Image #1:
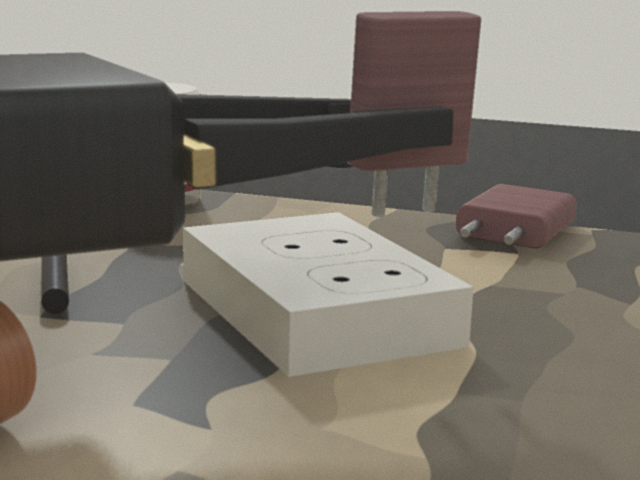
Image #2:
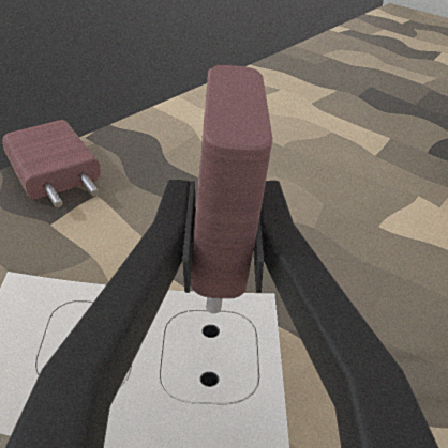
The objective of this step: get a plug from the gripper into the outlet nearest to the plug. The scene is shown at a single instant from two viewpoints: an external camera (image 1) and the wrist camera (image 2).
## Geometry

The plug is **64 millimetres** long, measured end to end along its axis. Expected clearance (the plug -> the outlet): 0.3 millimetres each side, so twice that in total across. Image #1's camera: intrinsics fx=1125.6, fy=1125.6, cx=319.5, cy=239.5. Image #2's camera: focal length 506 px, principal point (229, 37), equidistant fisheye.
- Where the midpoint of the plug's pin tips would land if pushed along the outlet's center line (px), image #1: (400, 272)
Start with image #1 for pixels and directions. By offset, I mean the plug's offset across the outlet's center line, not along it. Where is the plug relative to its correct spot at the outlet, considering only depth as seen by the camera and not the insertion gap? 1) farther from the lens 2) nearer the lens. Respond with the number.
1
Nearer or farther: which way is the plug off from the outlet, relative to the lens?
Farther
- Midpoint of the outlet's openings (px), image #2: (210, 354)
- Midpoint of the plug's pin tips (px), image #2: (213, 285)
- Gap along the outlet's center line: 20.2 mm
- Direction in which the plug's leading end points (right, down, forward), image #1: [-0.05, 0.94, 0.33]
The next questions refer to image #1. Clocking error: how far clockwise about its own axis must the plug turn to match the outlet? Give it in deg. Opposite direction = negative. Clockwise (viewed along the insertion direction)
0
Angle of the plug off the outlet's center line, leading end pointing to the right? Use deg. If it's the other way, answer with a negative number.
-1
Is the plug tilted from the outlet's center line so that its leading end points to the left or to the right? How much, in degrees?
1 degree left
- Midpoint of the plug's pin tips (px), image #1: (403, 213)
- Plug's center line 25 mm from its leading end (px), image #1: (409, 138)
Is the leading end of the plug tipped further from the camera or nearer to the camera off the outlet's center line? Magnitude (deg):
3 degrees further
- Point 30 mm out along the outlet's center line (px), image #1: (371, 186)
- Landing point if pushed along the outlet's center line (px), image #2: (212, 324)
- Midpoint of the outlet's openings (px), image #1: (367, 276)
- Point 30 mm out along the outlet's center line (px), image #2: (212, 295)
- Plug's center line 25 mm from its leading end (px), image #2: (221, 225)
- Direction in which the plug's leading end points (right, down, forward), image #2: [-0.10, 0.93, 0.35]
